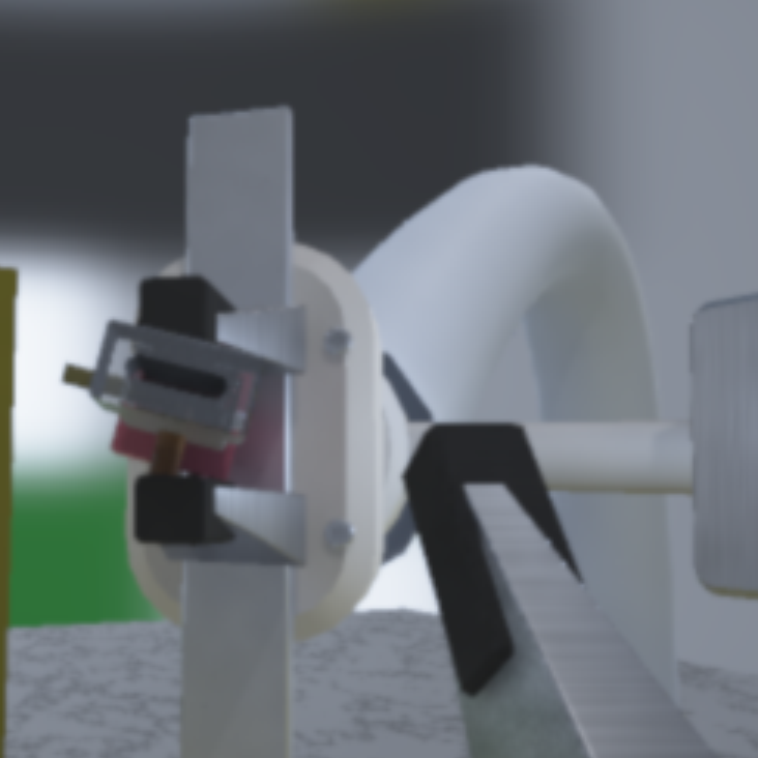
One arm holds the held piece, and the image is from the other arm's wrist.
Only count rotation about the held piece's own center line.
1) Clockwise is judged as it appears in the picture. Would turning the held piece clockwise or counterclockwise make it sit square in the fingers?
Counterclockwise
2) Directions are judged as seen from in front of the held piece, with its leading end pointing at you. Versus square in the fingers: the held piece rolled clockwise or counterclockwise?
Clockwise
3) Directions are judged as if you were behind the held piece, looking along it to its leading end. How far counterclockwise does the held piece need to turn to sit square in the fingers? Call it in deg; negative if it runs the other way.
-14
